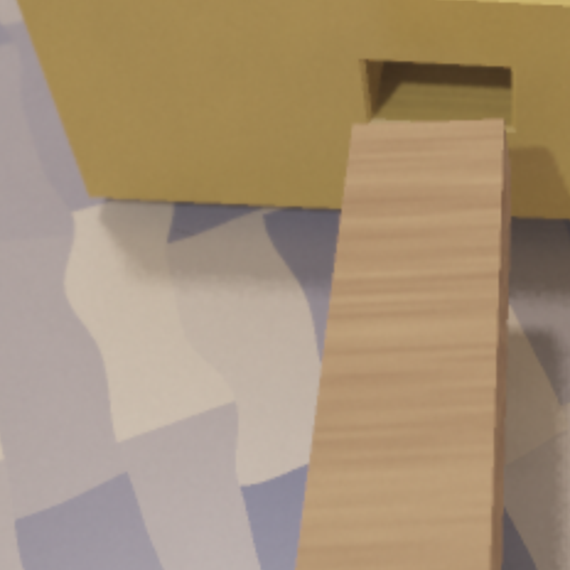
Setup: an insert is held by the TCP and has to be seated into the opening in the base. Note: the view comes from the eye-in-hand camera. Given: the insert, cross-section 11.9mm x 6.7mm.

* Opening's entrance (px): (440, 96)
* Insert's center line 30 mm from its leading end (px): (410, 468)
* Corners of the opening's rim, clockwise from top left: (364, 62), (511, 70), (512, 129), (371, 122)
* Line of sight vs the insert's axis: 46°
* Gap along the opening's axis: 0.72 cm
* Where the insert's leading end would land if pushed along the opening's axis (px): (443, 86)
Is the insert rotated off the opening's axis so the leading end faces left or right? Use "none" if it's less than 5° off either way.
none
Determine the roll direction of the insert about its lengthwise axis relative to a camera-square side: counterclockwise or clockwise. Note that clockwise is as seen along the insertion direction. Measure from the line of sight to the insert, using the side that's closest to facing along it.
Counterclockwise
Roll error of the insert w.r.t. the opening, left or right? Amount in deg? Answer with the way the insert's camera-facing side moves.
Left, 4°
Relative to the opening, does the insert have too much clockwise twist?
No.
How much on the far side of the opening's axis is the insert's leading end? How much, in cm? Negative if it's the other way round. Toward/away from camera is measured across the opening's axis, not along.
-0.13
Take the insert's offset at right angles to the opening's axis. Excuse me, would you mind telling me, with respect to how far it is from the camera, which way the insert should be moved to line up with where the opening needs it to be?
Farther from the camera
